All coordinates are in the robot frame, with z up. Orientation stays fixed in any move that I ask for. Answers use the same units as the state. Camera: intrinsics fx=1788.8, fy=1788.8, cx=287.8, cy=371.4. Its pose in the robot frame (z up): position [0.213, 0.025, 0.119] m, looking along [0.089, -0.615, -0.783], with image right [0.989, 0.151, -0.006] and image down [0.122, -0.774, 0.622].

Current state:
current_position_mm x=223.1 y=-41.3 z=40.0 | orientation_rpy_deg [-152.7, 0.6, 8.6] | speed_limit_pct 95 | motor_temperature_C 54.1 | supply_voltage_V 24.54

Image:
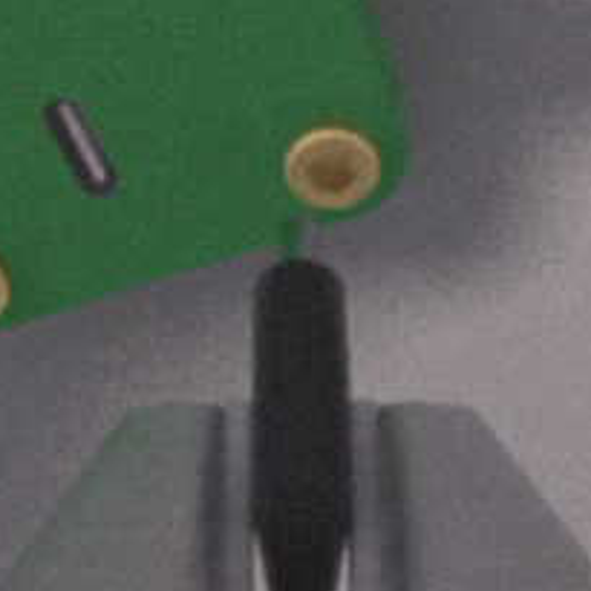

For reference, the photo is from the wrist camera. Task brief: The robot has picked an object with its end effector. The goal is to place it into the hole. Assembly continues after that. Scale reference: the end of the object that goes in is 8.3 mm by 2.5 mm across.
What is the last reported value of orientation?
[-152.7, 0.6, 8.6]
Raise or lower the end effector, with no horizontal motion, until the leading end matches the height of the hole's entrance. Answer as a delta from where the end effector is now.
x=0.0 y=0.0 z=-16.7
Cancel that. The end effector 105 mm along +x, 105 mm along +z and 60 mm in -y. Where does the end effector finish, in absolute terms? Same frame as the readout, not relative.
x=328.1 y=-101.3 z=145.0
